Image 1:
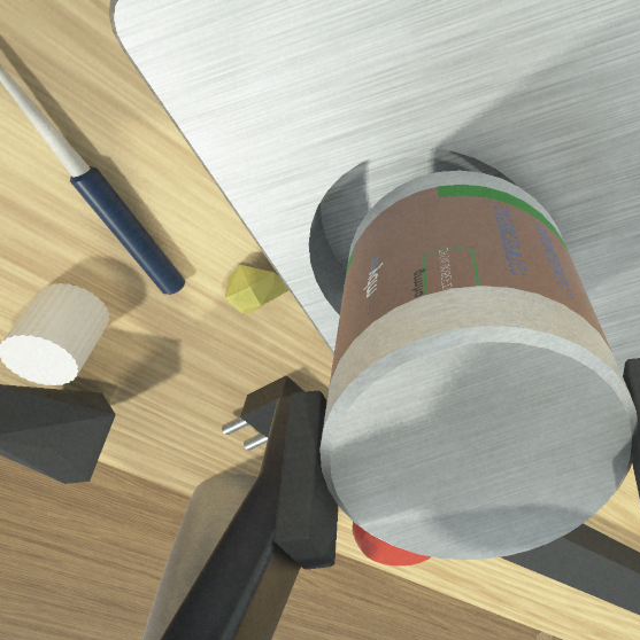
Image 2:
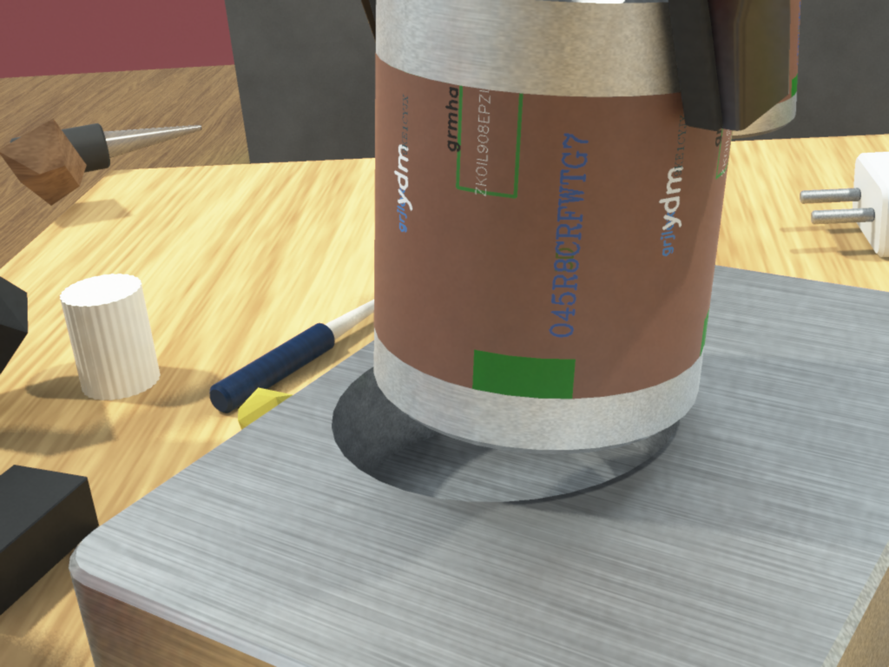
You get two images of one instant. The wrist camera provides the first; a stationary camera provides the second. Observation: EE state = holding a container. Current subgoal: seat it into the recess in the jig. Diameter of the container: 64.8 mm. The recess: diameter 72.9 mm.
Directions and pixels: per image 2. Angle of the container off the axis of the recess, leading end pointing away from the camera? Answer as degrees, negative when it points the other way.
-1

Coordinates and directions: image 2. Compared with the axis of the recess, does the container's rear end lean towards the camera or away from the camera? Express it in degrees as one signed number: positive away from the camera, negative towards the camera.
+1

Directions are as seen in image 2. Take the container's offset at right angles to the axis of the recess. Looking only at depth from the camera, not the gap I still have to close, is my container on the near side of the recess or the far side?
It's on the near side.

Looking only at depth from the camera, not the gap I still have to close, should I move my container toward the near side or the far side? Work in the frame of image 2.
Toward the far side.

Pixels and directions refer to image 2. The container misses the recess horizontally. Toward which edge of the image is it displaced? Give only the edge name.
right

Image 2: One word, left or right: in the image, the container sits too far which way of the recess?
right

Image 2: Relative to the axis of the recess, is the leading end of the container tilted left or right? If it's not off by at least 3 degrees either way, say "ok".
Left

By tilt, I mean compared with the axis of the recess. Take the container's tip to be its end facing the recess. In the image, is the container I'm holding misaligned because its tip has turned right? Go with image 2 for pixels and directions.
No
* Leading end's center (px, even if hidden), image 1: (460, 276)
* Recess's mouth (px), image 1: (433, 264)
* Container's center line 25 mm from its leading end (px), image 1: (466, 320)
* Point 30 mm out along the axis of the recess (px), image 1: (431, 324)
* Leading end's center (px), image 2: (534, 378)
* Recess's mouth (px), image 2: (504, 404)
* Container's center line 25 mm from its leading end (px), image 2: (542, 262)
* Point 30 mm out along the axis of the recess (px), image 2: (495, 272)
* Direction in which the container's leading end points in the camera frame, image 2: [-0.03, 0.91, 0.41]
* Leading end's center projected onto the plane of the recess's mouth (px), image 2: (536, 416)
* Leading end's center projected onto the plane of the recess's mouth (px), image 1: (460, 260)

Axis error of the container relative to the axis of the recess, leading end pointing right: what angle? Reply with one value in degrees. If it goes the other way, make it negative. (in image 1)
-3

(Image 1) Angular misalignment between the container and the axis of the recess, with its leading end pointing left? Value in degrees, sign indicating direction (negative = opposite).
+3
